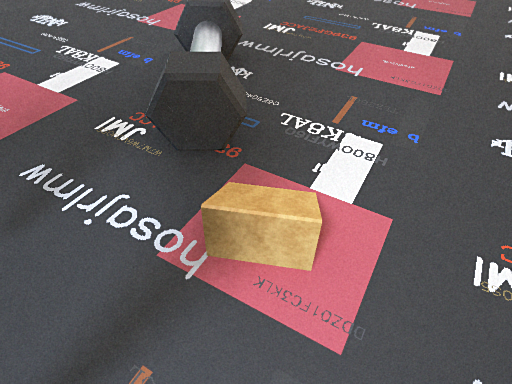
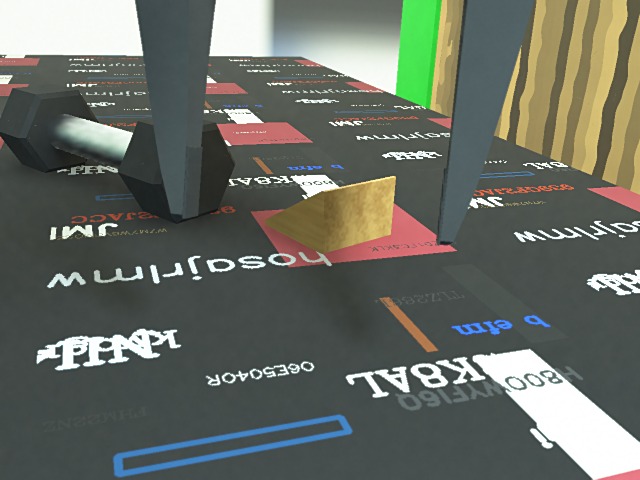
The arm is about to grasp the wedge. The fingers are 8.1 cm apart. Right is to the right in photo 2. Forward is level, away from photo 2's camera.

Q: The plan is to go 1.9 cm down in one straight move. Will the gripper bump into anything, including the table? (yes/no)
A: no
